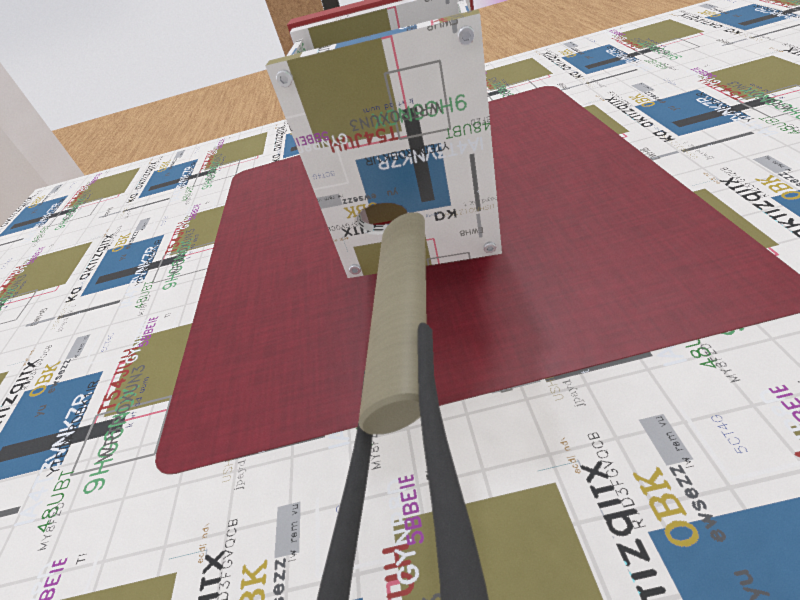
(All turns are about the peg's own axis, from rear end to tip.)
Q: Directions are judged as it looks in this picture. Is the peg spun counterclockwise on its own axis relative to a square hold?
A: no
